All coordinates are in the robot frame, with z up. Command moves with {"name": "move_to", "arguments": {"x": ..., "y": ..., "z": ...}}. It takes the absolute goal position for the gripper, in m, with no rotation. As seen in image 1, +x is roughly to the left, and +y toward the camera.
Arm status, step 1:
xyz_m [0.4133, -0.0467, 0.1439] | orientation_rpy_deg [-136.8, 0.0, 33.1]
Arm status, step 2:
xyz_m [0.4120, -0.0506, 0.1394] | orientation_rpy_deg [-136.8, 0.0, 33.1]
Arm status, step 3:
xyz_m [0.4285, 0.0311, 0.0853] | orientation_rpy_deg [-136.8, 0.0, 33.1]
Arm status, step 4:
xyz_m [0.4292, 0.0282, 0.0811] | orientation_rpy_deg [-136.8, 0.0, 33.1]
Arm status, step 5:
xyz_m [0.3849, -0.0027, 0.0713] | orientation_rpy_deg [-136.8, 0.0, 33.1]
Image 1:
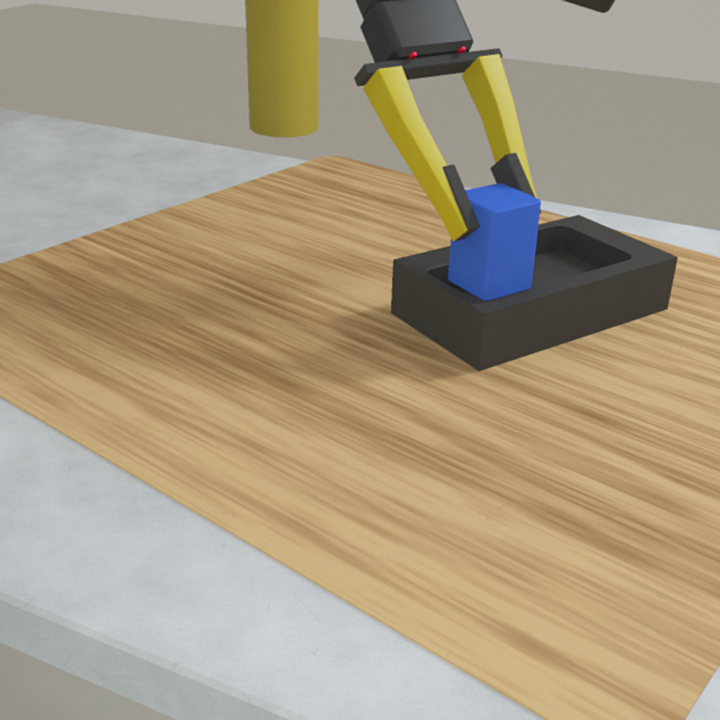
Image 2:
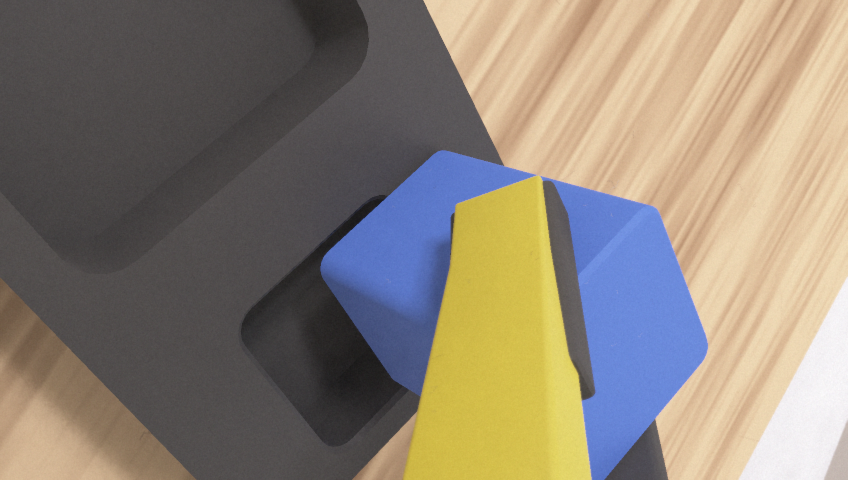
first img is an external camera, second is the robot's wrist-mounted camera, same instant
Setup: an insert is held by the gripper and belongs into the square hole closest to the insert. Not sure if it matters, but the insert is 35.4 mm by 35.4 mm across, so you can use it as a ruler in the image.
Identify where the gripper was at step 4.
[0.4292, 0.0282, 0.0811]
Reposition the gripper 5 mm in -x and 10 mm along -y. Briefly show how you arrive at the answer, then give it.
Now at [0.3849, -0.0027, 0.0713]
Move by [-0.0050, -0.0100, 0.0000]
x: 0.3849 - 0.0050 = 0.3799
y: -0.0027 - 0.0100 = -0.0127
z: 0.0713 + 0.0000 = 0.0713
=> {"name": "move_to", "arguments": {"x": 0.3799, "y": -0.0127, "z": 0.0713}}
